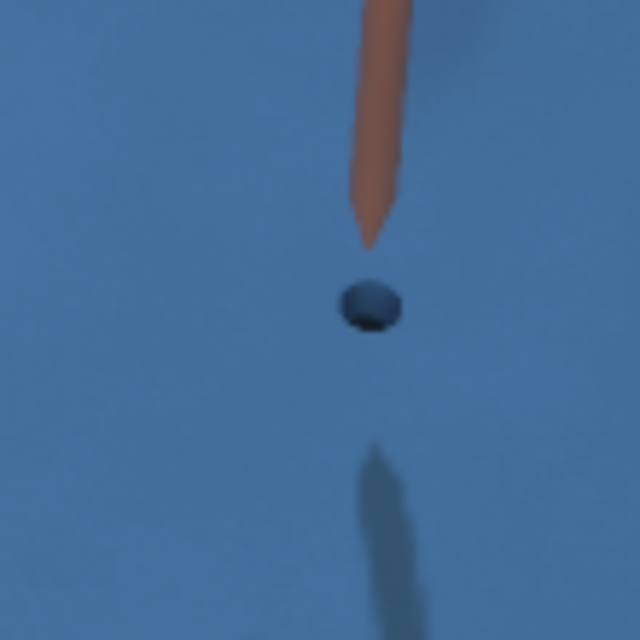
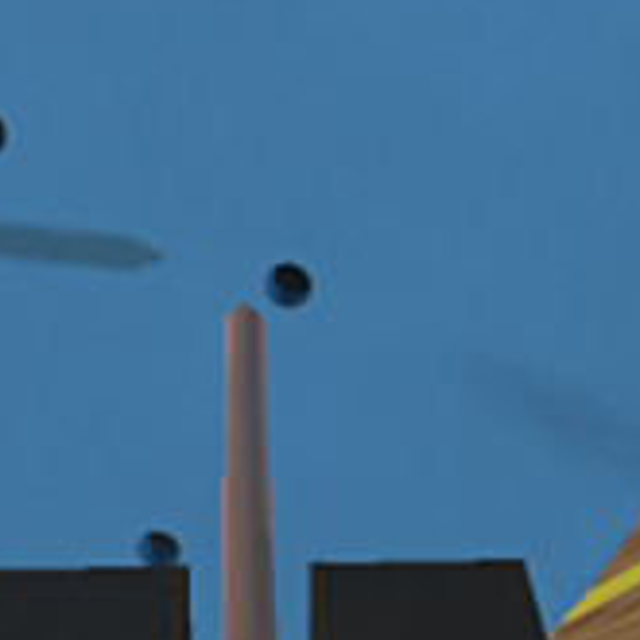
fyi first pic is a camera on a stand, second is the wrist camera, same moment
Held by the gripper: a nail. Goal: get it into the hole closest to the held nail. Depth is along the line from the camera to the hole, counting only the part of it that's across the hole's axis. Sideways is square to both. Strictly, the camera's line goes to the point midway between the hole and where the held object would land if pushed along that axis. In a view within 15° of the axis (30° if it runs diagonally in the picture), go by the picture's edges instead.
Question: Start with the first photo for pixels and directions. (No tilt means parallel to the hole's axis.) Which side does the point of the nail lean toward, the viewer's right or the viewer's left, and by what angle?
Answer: The viewer's right, 3°
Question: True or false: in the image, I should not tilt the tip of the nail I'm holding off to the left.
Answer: False
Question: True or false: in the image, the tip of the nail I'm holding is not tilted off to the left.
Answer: True
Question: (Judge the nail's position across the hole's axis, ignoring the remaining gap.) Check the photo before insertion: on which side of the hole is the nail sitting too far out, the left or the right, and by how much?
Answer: The left, 1 mm
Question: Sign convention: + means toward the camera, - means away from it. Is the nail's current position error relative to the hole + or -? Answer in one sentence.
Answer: The error is +.
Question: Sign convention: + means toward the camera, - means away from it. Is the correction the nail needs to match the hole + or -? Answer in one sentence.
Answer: The correction is -.
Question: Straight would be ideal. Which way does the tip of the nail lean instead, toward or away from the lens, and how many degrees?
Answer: Toward the lens, 11°
